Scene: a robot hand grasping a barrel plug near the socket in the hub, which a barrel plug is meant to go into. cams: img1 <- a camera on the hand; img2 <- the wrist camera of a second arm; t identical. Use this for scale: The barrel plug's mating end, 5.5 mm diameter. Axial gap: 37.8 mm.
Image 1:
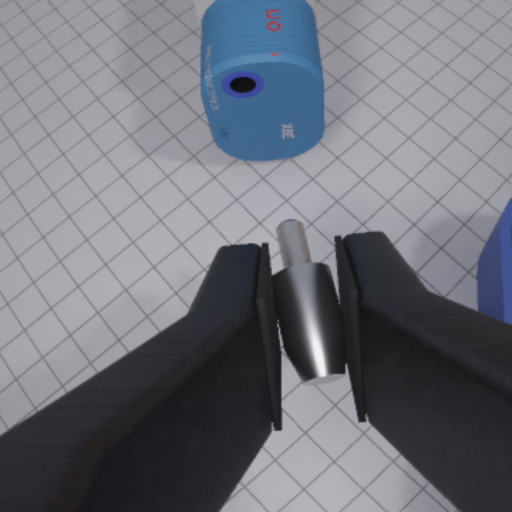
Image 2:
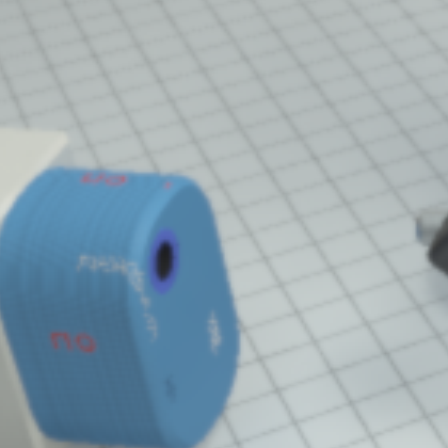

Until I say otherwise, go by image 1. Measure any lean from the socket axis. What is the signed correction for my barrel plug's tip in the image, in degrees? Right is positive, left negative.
7°
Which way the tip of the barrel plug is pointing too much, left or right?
It points too much to the left.
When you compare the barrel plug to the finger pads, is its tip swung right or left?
left
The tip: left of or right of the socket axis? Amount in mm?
7.8 mm right
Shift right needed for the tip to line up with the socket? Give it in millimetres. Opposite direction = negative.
-7.8
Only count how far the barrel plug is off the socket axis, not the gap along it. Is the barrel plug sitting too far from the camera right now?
No
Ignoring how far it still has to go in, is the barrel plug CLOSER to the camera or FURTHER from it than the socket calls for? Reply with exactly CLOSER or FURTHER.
CLOSER
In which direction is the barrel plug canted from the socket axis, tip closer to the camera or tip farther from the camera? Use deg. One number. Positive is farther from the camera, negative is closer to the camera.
1
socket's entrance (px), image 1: (242,84)
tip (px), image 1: (288,223)
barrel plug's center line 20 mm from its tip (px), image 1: (310,320)
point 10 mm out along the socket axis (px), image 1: (244,120)
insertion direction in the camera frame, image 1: [-0.10, -0.84, 0.54]
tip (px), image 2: (418,228)
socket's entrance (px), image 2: (164,261)
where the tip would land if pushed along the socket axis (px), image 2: (180,211)
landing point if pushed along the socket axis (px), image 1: (276,71)
